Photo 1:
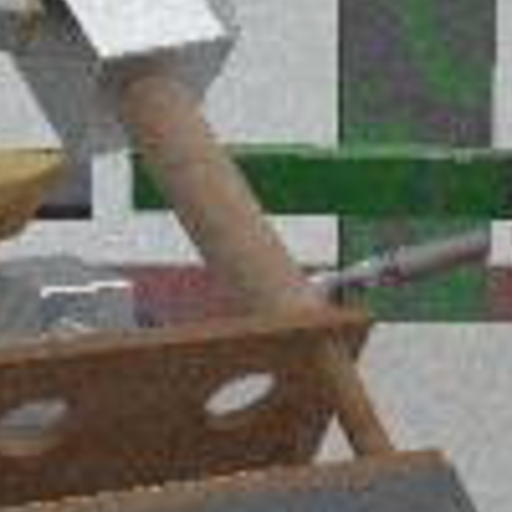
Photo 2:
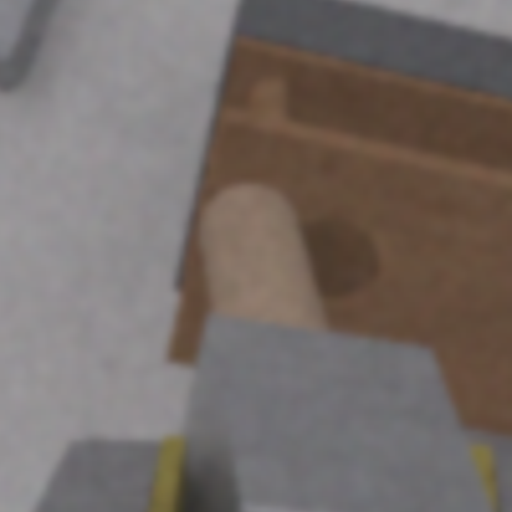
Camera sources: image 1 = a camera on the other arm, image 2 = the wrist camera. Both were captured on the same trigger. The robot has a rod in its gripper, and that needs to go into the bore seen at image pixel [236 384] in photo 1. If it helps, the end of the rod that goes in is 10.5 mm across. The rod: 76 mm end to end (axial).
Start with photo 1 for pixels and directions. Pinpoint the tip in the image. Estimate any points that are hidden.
x=303, y=349
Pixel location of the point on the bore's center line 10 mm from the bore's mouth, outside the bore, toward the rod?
x=209, y=325
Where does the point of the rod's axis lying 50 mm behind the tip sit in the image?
x=129, y=69
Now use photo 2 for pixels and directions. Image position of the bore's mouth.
x=329, y=263
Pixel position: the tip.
x=247, y=225
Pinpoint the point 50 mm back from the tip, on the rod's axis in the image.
x=302, y=461
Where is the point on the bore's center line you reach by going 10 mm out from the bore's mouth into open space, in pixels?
x=327, y=304
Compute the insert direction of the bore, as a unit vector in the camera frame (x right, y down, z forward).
[0.01, -0.43, 0.90]
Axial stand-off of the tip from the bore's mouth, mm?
1.9 mm
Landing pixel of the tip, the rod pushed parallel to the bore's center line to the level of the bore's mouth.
x=248, y=218
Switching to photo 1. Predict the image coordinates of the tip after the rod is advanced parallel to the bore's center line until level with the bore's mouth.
x=308, y=360
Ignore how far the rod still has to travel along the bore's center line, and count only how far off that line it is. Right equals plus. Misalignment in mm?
9.9 mm
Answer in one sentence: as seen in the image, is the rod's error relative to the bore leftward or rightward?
Its error is rightward.
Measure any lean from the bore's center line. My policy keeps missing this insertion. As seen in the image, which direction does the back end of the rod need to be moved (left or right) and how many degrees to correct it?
Right, 6 degrees
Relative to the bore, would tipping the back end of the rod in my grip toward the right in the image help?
Yes
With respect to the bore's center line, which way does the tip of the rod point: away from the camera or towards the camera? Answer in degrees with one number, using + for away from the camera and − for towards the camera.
6
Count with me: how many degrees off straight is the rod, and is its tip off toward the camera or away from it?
6 degrees, away from the camera.
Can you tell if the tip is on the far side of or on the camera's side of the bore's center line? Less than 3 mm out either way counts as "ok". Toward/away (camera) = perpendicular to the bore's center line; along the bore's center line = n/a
ok
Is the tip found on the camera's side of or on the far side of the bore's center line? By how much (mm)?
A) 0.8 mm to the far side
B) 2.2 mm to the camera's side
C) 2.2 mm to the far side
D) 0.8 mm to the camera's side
C
